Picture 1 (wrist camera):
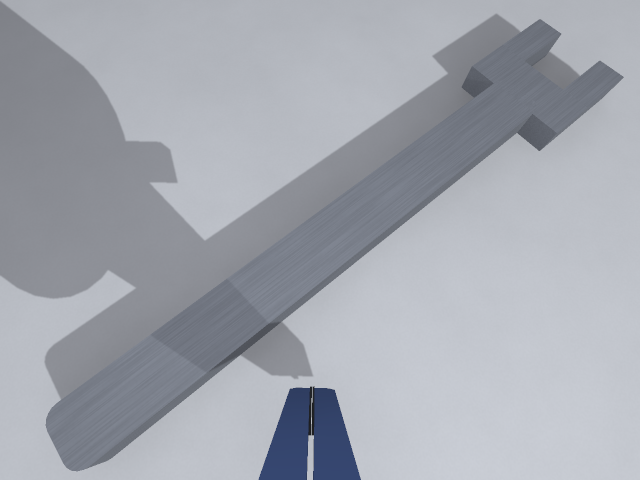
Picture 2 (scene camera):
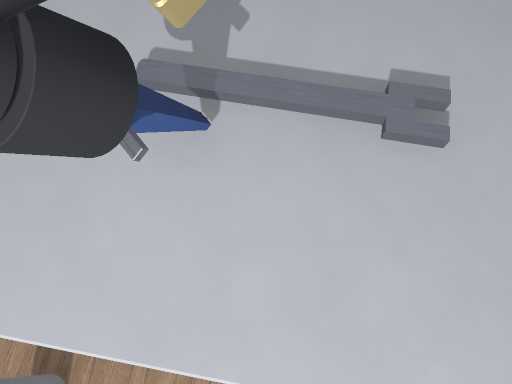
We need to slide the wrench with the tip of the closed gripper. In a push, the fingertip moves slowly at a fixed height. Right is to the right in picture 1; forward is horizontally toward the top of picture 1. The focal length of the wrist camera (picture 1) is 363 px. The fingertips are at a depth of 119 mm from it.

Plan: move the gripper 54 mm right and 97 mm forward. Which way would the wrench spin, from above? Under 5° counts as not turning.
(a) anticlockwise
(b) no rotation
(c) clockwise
b
